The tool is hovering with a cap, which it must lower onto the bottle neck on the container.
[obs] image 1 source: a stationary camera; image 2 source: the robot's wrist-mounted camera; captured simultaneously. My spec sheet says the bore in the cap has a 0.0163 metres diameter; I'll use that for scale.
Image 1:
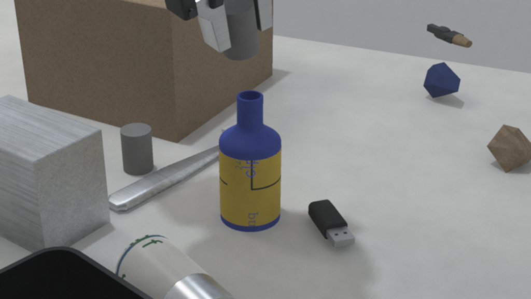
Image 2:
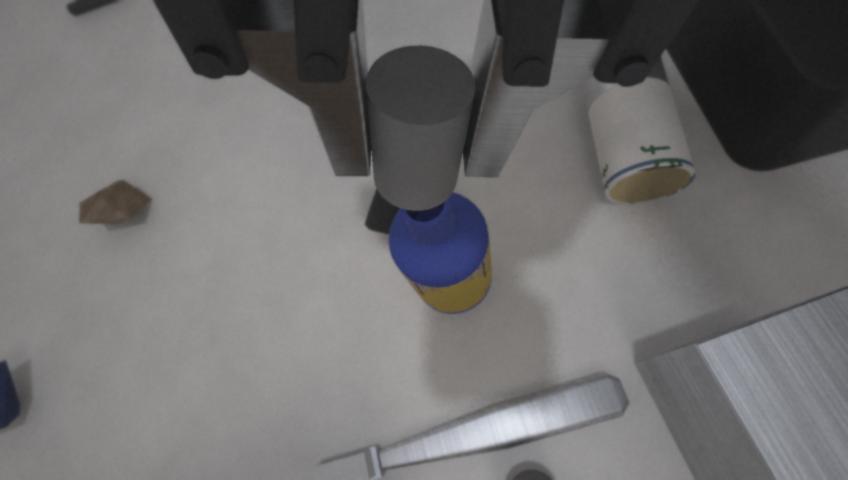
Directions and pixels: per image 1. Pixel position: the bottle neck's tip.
(249, 95)
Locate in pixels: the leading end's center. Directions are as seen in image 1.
(241, 50)
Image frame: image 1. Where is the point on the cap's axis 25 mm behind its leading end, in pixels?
(235, 8)
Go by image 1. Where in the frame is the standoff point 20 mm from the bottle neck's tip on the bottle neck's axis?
(249, 60)
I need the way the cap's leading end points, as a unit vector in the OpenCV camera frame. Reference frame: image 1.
[0.10, 0.75, 0.65]
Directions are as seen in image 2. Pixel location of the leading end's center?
(415, 175)
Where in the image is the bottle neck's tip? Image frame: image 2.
(424, 202)
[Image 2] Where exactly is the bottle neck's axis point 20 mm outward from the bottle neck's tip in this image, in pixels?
(410, 168)
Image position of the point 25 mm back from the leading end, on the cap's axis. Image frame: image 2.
(420, 93)
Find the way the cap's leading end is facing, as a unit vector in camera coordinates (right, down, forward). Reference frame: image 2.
[-0.05, 0.46, 0.89]
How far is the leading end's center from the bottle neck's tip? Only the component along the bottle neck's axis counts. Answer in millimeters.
24.7 mm
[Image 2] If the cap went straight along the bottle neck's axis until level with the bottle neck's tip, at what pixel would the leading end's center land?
(431, 217)
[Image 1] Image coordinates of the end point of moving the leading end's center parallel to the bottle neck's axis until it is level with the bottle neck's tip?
(241, 93)
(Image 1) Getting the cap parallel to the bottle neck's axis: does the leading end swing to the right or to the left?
left
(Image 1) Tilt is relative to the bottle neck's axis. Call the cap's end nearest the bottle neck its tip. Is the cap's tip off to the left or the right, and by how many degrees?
The right, 7°
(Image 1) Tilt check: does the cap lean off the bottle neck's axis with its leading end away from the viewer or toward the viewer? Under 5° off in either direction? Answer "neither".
away
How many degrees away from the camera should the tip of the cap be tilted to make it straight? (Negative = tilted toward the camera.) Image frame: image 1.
-13°
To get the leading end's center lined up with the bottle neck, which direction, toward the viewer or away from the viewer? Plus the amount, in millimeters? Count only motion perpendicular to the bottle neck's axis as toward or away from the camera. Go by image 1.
toward, 2.7 mm
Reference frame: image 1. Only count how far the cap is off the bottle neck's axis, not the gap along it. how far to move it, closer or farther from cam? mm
closer, 2.7 mm
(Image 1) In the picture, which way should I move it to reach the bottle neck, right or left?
right
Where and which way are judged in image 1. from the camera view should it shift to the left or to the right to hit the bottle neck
to the right
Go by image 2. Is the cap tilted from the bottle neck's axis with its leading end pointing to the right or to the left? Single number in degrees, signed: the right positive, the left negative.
-14
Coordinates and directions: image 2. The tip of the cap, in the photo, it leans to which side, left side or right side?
left
